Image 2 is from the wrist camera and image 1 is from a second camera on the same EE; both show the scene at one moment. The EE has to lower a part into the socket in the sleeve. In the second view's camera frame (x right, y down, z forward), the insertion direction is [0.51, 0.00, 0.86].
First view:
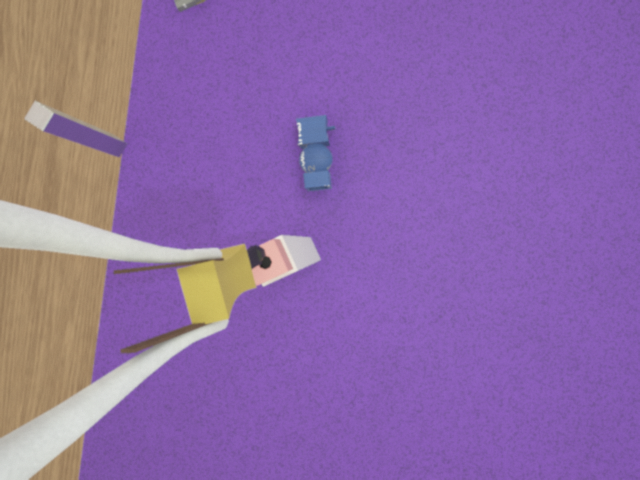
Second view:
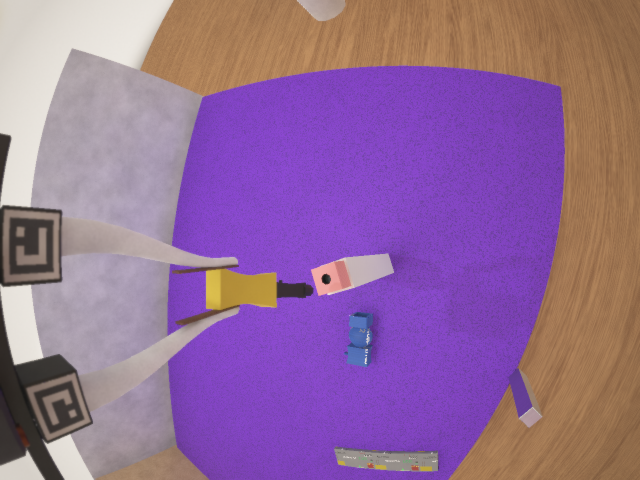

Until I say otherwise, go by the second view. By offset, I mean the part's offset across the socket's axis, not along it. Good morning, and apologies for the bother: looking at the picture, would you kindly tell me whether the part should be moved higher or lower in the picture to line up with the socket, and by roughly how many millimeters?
Higher, by 4.8 mm
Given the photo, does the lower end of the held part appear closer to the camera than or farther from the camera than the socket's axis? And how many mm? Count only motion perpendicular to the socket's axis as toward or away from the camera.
farther, 4.0 mm
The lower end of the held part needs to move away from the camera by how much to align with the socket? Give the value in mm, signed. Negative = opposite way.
-4.0
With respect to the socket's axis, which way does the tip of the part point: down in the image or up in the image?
down
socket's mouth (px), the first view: (265, 262)
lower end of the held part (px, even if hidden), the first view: (258, 253)
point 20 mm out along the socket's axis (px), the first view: (254, 264)
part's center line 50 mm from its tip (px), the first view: (229, 274)
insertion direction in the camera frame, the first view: [0.08, 0.02, 1.00]
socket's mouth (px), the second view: (326, 279)
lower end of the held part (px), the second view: (308, 290)
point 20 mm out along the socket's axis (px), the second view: (312, 282)
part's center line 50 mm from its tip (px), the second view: (255, 289)
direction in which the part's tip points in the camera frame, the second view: [0.54, 0.14, 0.83]
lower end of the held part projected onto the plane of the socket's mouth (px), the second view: (323, 286)
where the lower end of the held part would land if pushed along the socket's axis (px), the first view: (268, 252)
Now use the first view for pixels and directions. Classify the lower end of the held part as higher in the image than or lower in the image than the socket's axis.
higher
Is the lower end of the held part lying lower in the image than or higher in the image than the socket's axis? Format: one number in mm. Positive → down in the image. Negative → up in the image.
-5.6
